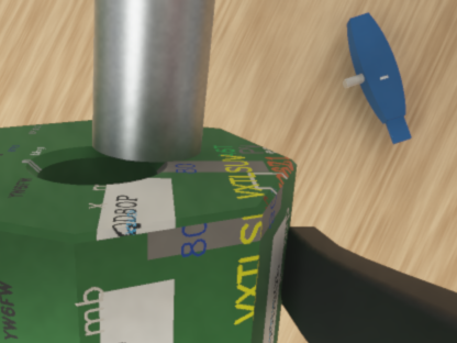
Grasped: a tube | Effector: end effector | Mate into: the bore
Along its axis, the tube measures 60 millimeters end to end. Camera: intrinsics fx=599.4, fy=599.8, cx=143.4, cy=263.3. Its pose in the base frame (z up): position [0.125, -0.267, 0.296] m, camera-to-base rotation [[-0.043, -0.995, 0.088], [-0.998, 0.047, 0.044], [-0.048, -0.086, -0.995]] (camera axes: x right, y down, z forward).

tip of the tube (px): x=146, y=146
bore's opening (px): x=97, y=163
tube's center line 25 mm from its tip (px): x=153, y=19
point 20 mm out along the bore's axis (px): x=93, y=56
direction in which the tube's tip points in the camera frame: [-0.05, 0.90, 0.44]
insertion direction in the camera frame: [0.00, 0.90, 0.43]
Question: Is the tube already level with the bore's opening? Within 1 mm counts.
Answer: yes
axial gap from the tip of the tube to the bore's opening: 0.8 mm
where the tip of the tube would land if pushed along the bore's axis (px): x=146, y=149
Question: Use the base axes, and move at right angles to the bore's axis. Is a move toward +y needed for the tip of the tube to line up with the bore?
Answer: yes
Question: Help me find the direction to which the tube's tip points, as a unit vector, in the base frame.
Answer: [-0.85, 0.11, -0.51]
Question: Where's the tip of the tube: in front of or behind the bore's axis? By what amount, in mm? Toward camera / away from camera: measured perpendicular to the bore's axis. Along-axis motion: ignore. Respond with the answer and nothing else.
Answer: behind, 10.1 mm
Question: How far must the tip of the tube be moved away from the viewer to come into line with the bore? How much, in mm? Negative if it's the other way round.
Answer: -10.1
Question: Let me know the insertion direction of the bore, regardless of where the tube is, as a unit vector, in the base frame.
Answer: [-0.86, 0.06, -0.50]
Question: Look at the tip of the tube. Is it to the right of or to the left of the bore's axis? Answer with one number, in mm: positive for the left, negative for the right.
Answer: -10.1
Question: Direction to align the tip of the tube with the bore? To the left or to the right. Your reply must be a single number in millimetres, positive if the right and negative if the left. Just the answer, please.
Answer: -10.1
